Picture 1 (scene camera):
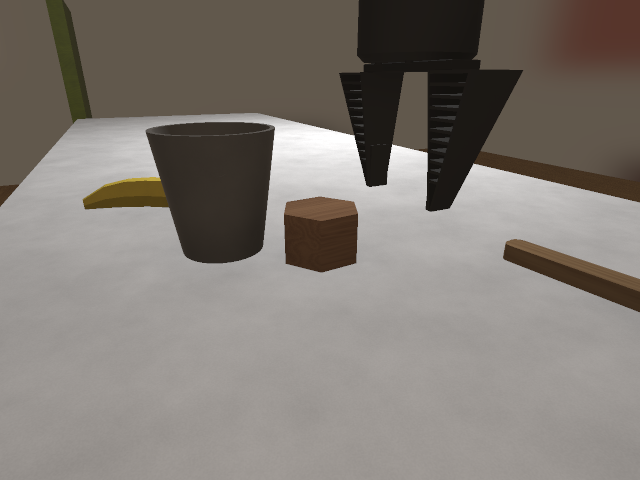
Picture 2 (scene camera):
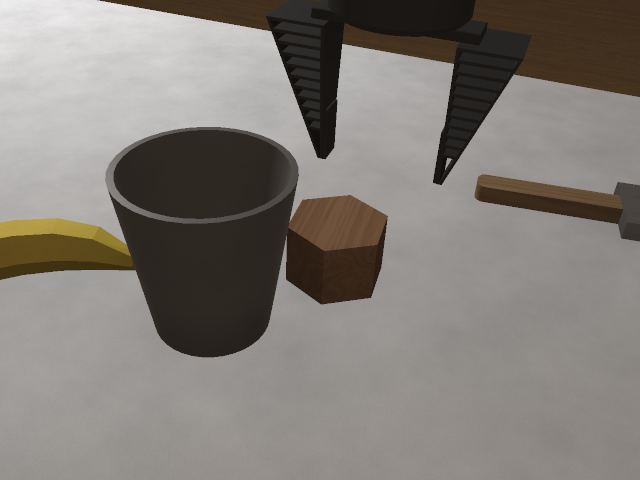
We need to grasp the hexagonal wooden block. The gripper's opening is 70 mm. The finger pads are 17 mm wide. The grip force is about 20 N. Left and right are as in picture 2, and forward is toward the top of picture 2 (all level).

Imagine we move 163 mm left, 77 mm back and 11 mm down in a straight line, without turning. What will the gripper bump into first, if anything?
The hexagonal wooden block
